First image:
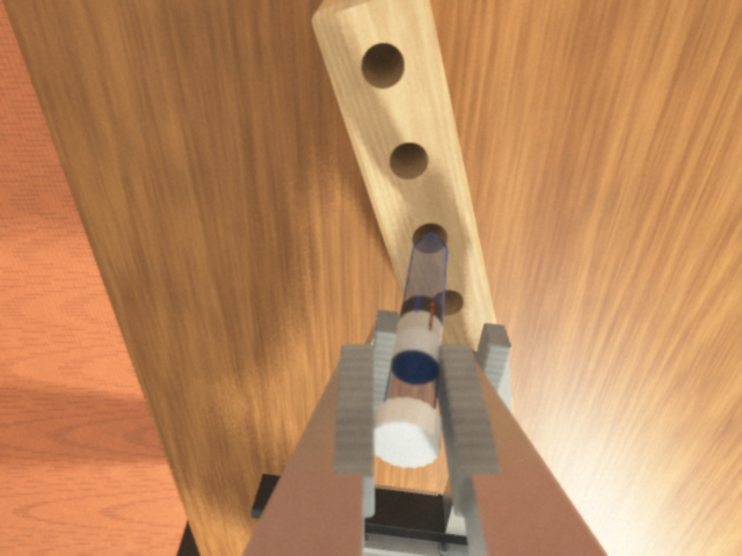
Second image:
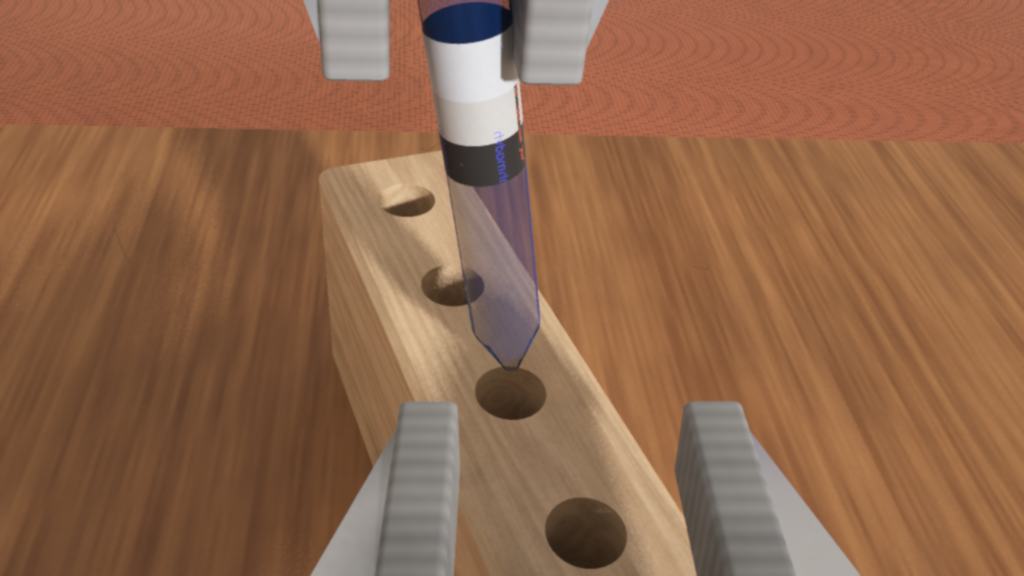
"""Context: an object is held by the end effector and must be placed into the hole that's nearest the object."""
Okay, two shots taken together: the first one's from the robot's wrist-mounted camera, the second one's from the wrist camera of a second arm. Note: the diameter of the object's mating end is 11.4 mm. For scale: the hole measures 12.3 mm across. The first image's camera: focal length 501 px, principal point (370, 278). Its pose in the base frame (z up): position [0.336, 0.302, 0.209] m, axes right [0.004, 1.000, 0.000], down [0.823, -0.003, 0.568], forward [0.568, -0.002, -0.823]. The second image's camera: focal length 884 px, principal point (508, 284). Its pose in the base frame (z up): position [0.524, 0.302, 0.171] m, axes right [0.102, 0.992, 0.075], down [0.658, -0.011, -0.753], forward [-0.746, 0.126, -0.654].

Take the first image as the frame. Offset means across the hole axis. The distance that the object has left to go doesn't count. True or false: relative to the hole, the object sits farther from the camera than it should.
False

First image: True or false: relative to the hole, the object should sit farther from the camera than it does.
True
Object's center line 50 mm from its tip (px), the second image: (478, 112)
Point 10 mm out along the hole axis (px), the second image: (515, 351)
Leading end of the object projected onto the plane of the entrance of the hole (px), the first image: (431, 230)
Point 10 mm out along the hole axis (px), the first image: (432, 254)

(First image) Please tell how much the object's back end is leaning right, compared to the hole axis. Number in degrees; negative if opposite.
-9
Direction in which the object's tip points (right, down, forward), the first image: [0.16, -0.56, 0.81]
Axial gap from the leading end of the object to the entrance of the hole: 3.3 mm
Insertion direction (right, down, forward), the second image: [-0.07, 0.75, 0.65]
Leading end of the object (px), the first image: (432, 235)
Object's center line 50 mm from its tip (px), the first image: (419, 332)
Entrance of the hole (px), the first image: (429, 238)
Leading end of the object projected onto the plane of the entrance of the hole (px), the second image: (509, 378)
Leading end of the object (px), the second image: (511, 365)

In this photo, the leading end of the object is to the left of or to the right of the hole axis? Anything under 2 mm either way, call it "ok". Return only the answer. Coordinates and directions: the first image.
ok

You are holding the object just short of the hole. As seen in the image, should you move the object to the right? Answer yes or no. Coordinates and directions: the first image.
No
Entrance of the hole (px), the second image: (510, 392)
